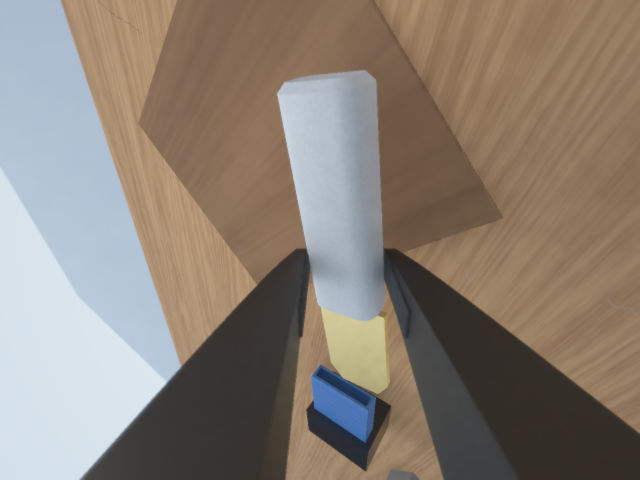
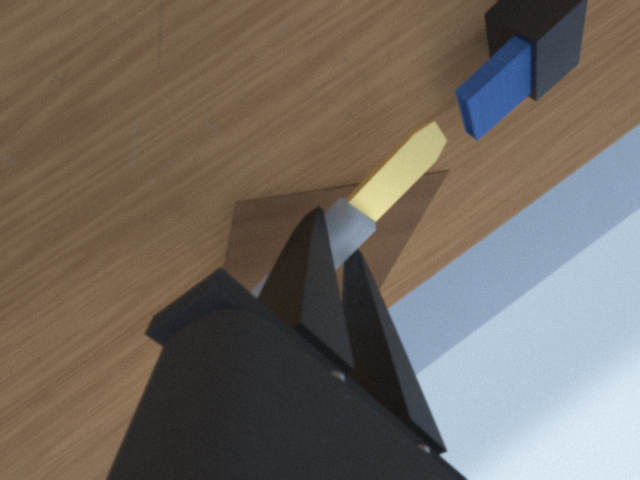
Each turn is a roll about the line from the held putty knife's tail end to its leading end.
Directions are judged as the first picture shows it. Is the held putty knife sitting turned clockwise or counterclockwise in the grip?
Clockwise
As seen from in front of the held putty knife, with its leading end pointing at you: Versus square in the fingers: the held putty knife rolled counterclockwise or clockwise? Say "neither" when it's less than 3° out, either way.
Counterclockwise
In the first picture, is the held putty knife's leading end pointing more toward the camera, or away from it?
Away
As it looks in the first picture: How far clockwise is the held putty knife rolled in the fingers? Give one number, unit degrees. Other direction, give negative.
31
